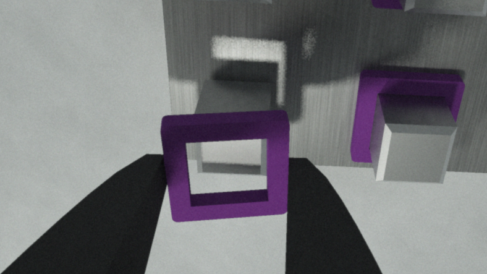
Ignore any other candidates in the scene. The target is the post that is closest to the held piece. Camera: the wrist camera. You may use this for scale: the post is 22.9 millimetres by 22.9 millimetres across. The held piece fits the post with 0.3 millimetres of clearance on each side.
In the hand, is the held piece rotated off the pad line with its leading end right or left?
left
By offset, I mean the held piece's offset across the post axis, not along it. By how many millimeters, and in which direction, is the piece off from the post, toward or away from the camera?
2.3 mm toward the camera
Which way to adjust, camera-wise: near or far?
Far.
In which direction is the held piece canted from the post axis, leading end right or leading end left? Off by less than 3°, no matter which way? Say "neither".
left
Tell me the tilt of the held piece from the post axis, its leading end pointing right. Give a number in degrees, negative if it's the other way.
-8
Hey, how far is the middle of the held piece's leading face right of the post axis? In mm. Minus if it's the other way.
-0.3
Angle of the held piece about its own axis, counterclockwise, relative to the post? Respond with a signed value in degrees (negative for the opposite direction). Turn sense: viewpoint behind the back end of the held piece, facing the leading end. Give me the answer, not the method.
+1
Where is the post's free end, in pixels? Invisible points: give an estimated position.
(231, 149)
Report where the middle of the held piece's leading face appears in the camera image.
(227, 161)
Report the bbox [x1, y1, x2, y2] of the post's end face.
[199, 123, 261, 174]
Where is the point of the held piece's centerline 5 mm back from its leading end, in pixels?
(228, 172)
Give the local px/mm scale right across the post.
3.2
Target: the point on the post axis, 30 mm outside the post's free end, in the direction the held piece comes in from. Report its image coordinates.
(219, 213)
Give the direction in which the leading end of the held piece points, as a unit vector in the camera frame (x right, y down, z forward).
[-0.15, -0.56, 0.81]
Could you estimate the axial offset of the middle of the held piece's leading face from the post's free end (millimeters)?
9.5 mm
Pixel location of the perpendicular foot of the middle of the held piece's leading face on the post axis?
(227, 167)
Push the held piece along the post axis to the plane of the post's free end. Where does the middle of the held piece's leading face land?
(231, 143)
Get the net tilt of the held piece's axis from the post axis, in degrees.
8°
